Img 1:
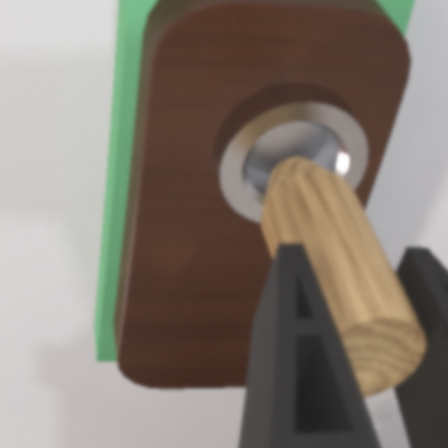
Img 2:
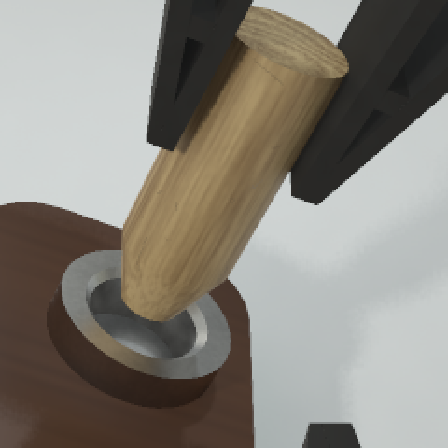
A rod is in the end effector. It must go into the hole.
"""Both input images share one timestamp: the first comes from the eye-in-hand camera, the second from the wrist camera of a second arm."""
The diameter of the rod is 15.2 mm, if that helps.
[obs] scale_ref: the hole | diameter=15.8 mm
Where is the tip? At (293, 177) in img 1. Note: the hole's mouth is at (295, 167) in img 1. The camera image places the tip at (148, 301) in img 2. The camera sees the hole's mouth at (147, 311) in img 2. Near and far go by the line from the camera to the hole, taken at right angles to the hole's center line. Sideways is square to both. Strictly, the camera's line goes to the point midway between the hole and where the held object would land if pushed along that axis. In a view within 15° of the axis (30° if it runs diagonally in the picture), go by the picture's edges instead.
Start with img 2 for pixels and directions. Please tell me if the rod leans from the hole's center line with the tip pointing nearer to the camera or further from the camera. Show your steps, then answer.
If it were straight, the rod would be seen about 55° from end-on
It's seen about 58° from end-on
Its back end leans 58 - 55 = 3° further from the camera, so its tip points nearer to the camera
Answer: nearer

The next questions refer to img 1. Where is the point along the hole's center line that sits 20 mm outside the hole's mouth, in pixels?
(329, 254)

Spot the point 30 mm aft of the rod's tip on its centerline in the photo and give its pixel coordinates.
(350, 311)

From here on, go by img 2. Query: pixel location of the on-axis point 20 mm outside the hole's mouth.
(212, 196)

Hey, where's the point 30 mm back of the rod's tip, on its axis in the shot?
(252, 107)

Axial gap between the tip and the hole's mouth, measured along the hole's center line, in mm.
2.0 mm

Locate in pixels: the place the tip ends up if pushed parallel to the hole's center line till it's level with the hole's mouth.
(142, 312)

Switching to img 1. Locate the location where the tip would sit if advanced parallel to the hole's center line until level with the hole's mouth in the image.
(290, 169)

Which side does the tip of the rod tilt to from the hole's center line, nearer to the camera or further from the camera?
further

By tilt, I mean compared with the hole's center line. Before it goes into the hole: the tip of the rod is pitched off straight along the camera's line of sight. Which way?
Away from the lens

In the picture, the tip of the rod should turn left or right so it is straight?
right

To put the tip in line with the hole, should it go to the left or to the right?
right
